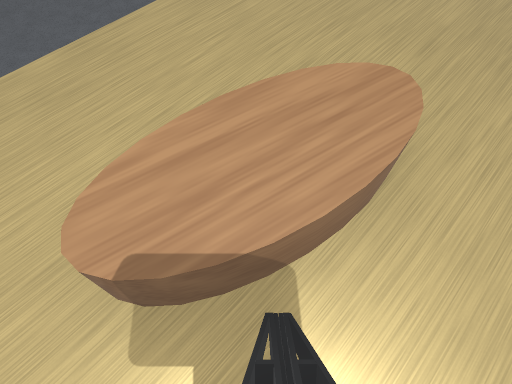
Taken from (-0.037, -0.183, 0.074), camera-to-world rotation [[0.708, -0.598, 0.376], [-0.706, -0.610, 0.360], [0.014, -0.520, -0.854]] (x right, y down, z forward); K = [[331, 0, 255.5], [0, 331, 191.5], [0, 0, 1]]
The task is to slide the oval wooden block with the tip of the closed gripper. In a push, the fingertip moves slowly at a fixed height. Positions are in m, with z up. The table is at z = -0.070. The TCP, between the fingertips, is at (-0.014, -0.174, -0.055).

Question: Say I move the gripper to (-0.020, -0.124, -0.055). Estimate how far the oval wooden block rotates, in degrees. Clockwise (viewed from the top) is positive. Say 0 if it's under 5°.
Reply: 19

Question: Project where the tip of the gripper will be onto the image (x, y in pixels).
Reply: (179, 241)

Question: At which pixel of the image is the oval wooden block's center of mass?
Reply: (265, 173)

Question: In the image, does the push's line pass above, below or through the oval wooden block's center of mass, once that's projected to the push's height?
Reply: Below it
